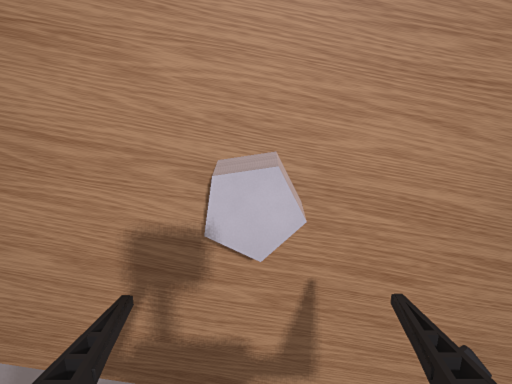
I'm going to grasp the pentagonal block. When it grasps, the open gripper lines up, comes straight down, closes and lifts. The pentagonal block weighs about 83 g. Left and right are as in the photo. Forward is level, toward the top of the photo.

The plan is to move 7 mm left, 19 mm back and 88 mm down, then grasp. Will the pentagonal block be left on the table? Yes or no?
Yes
